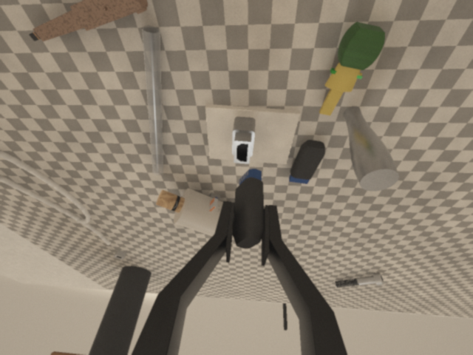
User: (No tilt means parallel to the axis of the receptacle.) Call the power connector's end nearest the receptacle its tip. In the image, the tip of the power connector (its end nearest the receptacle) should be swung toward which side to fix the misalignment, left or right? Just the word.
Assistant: right
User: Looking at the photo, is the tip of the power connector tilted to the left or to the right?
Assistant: To the left.
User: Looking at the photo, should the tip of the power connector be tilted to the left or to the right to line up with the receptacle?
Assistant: To the right.
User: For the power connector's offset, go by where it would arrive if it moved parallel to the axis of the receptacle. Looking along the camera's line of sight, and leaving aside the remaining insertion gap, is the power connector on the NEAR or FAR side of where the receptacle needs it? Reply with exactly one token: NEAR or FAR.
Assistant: NEAR
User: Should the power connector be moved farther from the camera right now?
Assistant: Yes
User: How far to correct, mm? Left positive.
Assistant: 5.8 mm
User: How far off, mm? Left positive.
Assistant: -5.8 mm
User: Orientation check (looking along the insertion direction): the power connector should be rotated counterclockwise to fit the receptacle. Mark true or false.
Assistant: True
